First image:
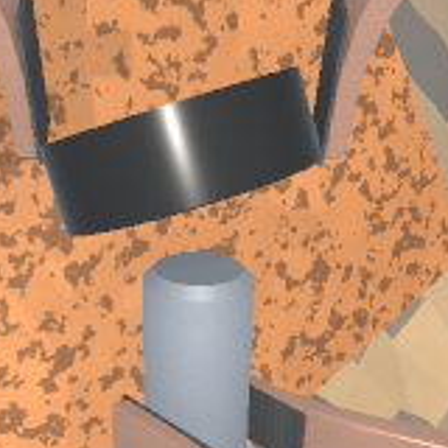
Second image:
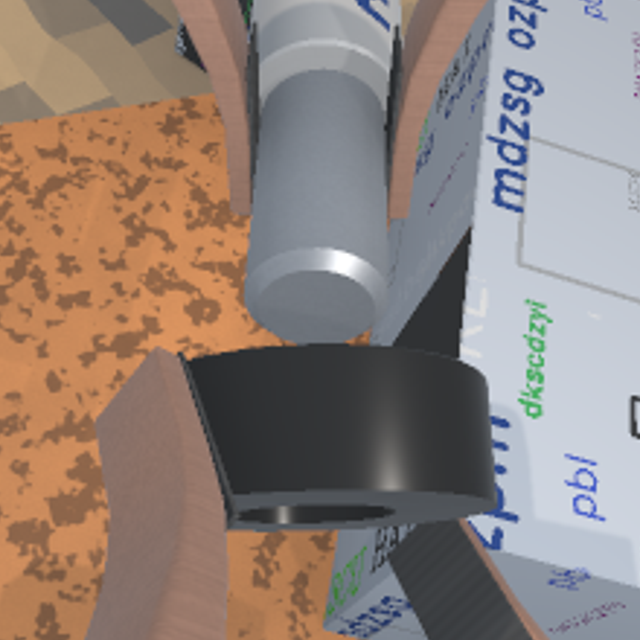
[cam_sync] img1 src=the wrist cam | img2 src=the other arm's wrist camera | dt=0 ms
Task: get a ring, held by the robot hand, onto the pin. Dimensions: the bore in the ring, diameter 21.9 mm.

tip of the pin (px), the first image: (198, 267)
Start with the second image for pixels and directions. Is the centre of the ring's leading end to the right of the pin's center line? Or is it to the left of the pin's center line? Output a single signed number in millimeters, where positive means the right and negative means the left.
-0.6
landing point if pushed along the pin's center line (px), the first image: (192, 263)
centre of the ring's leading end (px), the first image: (193, 195)
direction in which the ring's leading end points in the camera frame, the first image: [0.29, 0.93, 0.21]
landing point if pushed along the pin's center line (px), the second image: (311, 320)
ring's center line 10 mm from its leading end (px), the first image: (177, 140)
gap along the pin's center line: 12.9 mm
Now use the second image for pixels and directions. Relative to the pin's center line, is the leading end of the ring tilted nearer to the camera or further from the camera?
nearer
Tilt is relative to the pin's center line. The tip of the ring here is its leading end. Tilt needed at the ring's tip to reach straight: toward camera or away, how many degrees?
Away, 21°
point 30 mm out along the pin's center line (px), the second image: (308, 503)
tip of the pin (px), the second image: (315, 310)
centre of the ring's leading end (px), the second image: (308, 395)
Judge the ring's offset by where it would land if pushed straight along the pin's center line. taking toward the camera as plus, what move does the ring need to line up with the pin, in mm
+2.2 mm
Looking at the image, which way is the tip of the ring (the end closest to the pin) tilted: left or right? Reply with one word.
left
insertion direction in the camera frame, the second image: [0.04, -0.82, 0.57]
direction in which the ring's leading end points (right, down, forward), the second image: [-0.03, -0.97, 0.24]
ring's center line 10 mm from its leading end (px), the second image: (310, 470)
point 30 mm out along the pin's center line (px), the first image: (201, 99)
